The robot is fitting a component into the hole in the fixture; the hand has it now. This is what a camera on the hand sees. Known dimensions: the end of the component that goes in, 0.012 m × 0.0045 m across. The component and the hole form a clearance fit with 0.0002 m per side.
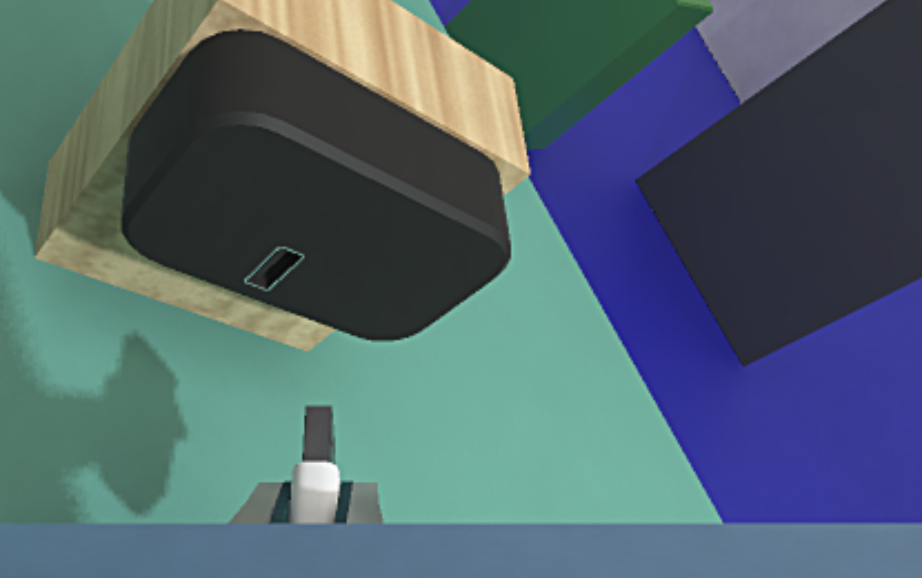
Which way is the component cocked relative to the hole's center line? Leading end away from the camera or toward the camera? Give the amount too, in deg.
away, 5°

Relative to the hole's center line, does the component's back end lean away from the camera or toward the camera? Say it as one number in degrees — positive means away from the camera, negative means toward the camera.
-5

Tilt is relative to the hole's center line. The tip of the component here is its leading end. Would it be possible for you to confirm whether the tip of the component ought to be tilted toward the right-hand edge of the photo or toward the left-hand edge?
It ought to be tilted toward the left-hand edge.

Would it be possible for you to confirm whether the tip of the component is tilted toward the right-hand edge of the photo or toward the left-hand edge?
It is tilted toward the right-hand edge.

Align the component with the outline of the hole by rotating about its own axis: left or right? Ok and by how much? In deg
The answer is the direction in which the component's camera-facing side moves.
right, 38°

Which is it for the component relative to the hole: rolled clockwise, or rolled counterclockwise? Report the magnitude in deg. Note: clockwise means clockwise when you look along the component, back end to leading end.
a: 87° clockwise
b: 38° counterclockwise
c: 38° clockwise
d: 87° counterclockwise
b

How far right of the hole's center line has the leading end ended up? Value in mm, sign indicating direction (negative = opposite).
8

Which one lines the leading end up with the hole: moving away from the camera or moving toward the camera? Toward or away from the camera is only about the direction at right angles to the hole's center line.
toward

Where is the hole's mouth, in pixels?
(273, 268)

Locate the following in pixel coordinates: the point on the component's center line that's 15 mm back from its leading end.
(317, 500)

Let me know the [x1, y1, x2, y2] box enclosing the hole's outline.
[245, 246, 303, 289]

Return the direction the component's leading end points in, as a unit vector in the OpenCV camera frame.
[0.00, -0.83, 0.56]

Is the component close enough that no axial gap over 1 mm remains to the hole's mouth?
no

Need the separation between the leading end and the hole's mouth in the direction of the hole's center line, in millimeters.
31 mm

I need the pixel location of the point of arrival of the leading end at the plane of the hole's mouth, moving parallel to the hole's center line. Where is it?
(316, 279)

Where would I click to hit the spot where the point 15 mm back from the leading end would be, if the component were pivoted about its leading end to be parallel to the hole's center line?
(323, 503)

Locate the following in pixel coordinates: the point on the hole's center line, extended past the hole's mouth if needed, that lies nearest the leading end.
(274, 414)

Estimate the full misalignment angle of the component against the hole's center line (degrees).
6°
